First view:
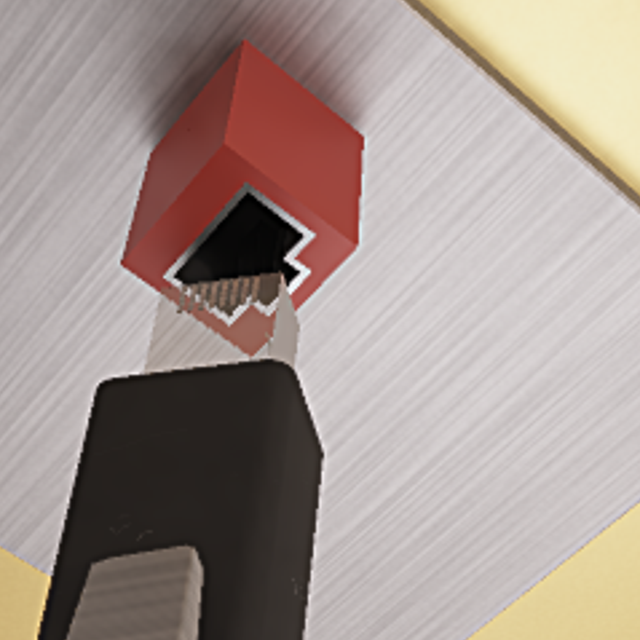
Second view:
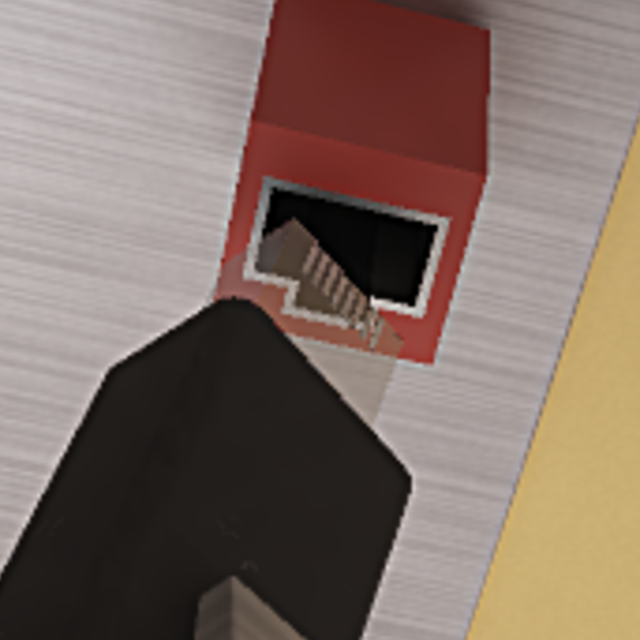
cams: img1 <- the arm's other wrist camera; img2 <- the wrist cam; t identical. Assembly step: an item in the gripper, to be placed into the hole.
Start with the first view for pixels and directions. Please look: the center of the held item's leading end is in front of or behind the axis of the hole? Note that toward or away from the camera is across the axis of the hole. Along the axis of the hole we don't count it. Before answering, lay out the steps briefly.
The first view: tip at x=231, y=305, hole at x=238, y=255
The second view: tip at x=315, y=300, hole at x=345, y=248
Let g be the gap along the axis, d the offset away from the first view's camera, and s the offset to the right in the first view
s ≈ 0.1 mm
In the first view it looks 4.6 mm out along the axis: 0.5 g + 0.86 d = 4.6
In the second view it looks -1.6 mm across the axis (right is positive): -0.92 d + 0.39 s = -1.6
Solving: g = 6.1 mm, d = 1.8 mm
Final answer: Behind
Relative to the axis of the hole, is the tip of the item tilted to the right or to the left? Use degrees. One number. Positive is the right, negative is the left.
0
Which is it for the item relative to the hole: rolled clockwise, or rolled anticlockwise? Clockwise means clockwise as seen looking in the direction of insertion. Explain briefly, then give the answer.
Across its tip, its midline runs from x=172, y=313 to x=291, y=297
Matched to the hole, that would run from x=196, y=339 to x=269, y=270
So it's rolled about 37° clockwise
Final answer: Clockwise
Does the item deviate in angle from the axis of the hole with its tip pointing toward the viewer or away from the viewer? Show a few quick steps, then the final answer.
If it were straight, the item would be seen about 32° from end-on
It's seen about 42° from end-on
Its back end leans 42 - 32 = 10° away from the viewer, so its tip points toward the viewer
Final answer: Toward
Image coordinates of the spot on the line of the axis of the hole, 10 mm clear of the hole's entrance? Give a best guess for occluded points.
x=229, y=311
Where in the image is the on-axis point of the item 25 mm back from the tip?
x=197, y=505
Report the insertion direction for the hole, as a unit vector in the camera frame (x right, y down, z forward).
[0.02, -0.68, 0.73]
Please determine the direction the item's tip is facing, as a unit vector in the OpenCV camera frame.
[0.06, -0.79, 0.61]
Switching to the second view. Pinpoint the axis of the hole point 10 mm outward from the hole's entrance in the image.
x=336, y=323
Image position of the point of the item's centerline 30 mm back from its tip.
x=196, y=579
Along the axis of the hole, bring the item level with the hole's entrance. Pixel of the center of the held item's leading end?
x=321, y=255
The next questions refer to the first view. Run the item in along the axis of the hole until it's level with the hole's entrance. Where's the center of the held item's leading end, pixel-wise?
x=237, y=272
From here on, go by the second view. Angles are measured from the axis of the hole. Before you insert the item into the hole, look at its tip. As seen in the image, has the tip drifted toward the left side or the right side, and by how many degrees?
The right side, 9 degrees
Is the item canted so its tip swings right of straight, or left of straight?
Right
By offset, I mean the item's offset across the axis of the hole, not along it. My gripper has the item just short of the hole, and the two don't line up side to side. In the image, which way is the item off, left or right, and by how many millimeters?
Left, 1.6 mm
